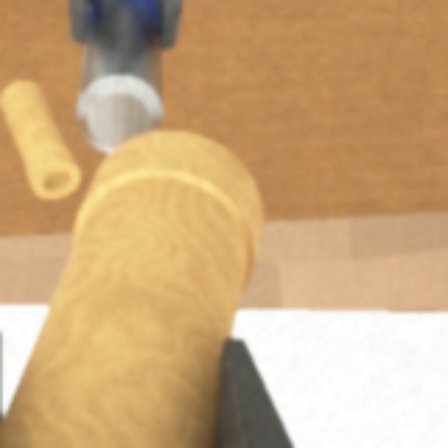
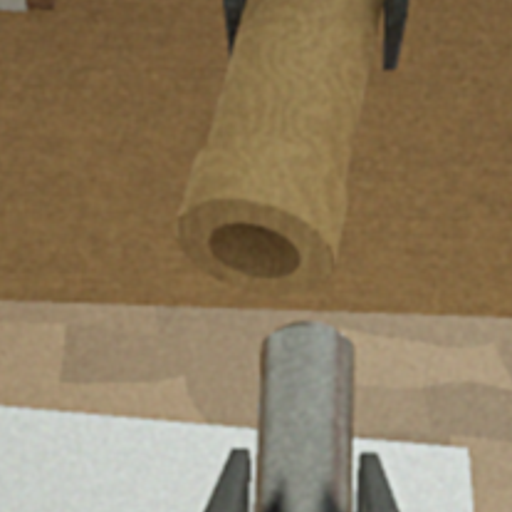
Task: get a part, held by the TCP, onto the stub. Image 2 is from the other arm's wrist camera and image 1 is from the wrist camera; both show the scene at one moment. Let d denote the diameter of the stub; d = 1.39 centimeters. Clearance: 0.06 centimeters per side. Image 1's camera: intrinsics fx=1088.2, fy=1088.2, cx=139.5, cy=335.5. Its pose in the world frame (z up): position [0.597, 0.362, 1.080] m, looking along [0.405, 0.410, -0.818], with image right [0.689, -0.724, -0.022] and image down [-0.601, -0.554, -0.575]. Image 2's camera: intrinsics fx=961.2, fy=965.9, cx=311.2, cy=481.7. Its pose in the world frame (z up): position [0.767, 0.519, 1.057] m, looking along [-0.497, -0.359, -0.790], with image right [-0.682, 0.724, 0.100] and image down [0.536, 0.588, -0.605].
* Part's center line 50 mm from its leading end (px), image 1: [111, 428]
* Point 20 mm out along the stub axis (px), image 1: [116, 183]
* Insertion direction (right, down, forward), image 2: [-0.03, 0.94, -0.34]
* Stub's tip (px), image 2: [308, 337]
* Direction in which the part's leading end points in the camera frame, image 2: [-0.19, 0.92, -0.34]
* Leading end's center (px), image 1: [175, 209]
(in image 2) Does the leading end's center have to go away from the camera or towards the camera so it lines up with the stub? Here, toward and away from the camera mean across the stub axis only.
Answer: Towards
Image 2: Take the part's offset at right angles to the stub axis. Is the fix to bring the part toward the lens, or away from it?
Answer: Toward the lens, 5 mm.
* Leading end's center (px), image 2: [254, 251]
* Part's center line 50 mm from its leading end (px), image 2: [313, 12]
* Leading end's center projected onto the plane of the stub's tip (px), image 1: [173, 153]
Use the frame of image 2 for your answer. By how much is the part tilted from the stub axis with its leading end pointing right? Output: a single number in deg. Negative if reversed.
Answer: -9
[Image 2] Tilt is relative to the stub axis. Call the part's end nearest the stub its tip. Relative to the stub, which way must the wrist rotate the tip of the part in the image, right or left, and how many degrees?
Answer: Right, 9 degrees
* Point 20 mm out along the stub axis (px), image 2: [311, 222]
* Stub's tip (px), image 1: [119, 121]
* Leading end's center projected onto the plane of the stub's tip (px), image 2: [249, 351]
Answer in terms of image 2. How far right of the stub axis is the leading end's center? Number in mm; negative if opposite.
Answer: -9
